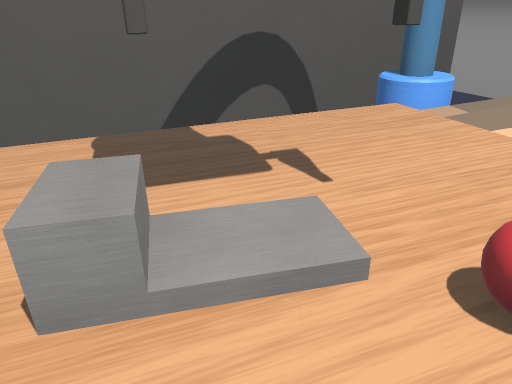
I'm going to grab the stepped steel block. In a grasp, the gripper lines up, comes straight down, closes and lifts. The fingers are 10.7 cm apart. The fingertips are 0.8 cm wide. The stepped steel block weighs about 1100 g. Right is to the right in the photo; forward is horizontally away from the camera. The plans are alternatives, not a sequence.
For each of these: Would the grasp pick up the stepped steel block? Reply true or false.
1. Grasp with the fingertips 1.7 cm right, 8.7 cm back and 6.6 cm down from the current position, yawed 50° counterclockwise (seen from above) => false
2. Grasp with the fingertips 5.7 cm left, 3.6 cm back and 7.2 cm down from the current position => true
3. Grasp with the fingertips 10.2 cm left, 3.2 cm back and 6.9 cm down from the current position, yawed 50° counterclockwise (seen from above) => false
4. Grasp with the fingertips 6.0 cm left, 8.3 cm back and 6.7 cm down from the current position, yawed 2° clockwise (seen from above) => false
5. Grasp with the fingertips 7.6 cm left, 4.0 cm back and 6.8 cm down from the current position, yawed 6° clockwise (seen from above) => true
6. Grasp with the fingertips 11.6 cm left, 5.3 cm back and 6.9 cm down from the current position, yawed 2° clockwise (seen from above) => false
